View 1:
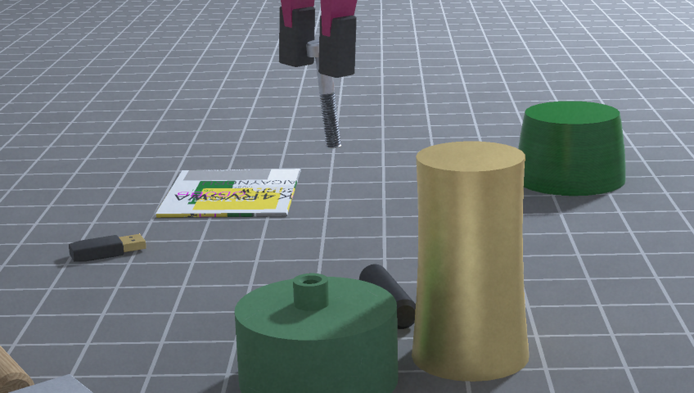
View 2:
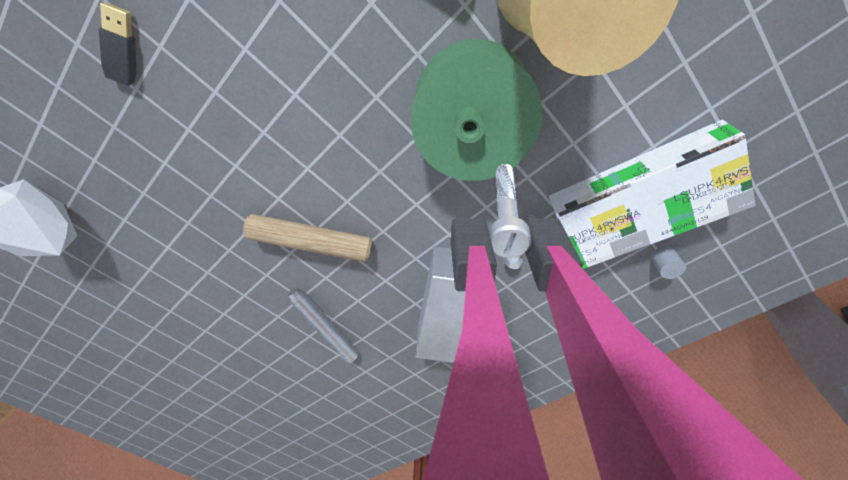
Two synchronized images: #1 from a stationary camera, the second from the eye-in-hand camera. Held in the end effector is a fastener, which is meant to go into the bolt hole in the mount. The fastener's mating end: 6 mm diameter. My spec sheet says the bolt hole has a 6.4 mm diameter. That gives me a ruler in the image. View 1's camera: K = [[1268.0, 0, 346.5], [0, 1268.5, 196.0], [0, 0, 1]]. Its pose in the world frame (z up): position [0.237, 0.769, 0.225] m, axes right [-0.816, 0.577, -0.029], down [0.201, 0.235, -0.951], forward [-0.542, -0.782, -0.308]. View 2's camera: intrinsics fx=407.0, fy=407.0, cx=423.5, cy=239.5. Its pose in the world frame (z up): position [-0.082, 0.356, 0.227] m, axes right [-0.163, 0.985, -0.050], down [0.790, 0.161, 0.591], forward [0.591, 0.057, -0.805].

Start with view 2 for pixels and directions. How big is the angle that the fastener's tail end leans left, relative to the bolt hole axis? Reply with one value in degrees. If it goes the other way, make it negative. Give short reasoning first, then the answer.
Tip at [504, 171]
30 mm back along its center line: [508, 221]
If it were straight, that would be at [515, 218]
The difference has a component of 7.9 px left
At about 3.51 px/mm, that's 7.9 / 3.51 = 2.3 mm
Its tail end leans asin(2.3 / 30) = 4° that way, so its tip points right
Answer: 4
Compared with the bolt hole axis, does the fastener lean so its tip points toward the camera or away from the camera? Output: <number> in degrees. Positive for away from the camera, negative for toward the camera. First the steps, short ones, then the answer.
If it were straight, the fastener would be seen about 28° from end-on
It's seen about 29° from end-on
Its tail end leans 29 - 28 = 1° away from the camera, so its tip points toward the camera
Answer: -1
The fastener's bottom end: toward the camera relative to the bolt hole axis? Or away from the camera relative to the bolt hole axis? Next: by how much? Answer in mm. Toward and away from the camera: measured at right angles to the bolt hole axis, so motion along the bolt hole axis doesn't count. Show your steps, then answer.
View 2: tip at [504, 171], bolt hole at [470, 129]
View 1: tip at [333, 146], bolt hole at [310, 279]
Let g be the gap along the axis, d the offset away from view 2's camera, and s the offset to the right in view 2
s ≈ 10.6 mm
In view 2 it looks 15.8 mm out along the axis: 0.36 g + 0.93 d - 0.07 s = 15.8
In view 1 it looks 49.5 mm out along the axis: 0.93 g - 0.31 d - 0.2 s = 49.5
Solving: g = 54.4 mm, d = -3.3 mm
Answer: toward, 3.3 mm
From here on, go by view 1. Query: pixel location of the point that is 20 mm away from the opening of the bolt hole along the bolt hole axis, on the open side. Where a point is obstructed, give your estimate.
[308, 231]
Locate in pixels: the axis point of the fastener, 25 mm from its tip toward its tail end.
[325, 81]
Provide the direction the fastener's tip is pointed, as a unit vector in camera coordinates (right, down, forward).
[0.11, 0.95, 0.29]
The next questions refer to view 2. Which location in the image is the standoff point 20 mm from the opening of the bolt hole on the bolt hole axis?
[471, 146]
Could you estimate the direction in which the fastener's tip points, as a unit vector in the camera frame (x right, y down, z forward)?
[0.12, -0.63, 0.77]
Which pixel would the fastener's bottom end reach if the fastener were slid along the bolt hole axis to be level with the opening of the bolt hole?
[491, 117]
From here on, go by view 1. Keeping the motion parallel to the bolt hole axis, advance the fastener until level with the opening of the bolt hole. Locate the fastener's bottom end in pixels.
[338, 281]
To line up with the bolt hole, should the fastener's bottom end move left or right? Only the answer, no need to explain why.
left
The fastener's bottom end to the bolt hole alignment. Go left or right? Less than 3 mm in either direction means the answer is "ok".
left
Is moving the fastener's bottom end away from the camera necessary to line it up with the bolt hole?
yes
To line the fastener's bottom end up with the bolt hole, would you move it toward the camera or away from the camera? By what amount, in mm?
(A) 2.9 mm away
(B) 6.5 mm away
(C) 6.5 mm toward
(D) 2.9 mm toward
A
